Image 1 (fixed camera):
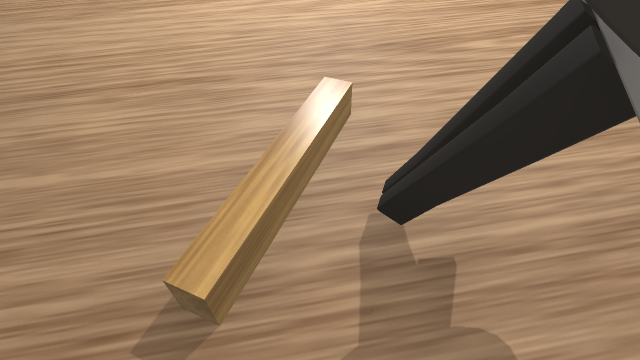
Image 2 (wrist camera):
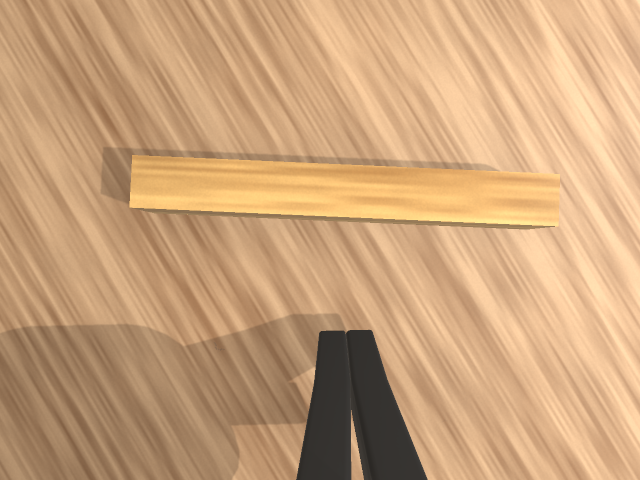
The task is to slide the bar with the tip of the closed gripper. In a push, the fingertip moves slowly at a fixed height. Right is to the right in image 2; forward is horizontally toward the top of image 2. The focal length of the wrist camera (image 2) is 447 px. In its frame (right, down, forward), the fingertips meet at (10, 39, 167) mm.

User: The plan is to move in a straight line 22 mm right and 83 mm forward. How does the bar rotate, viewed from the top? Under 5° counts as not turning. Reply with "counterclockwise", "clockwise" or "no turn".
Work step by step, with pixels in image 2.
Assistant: The push goes from (345, 345) to (404, 124).
In image 2, it goes mostly up.
The center of mass is at (343, 194).
The push's line passes right of the center of mass.
Pushing up, right of the center of mass, turns it counterclockwise.
Answer: counterclockwise
